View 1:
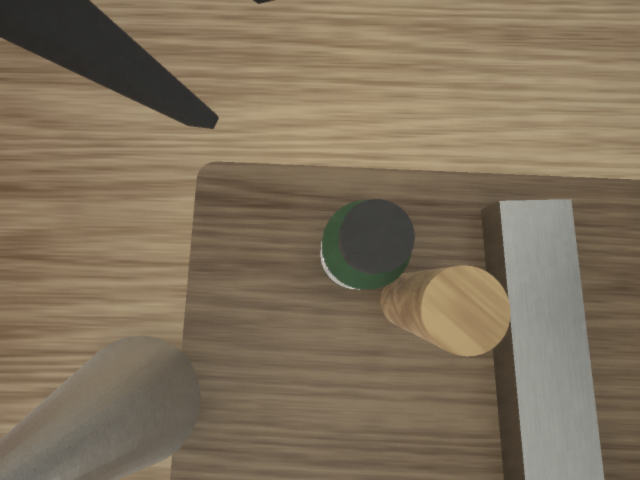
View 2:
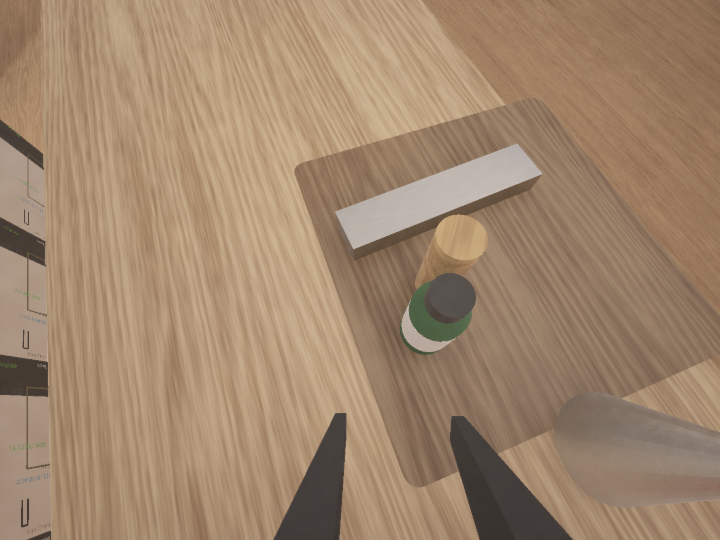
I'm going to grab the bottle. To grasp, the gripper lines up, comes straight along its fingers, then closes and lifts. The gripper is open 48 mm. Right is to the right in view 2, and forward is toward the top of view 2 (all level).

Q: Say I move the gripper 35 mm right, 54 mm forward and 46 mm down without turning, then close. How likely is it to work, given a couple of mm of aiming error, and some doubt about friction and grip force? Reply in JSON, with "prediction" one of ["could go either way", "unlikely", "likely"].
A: {"prediction": "could go either way"}

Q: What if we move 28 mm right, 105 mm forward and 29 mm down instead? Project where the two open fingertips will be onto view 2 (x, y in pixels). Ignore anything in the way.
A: [392, 249] and [463, 251]

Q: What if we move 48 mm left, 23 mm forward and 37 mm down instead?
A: [269, 379] and [350, 381]
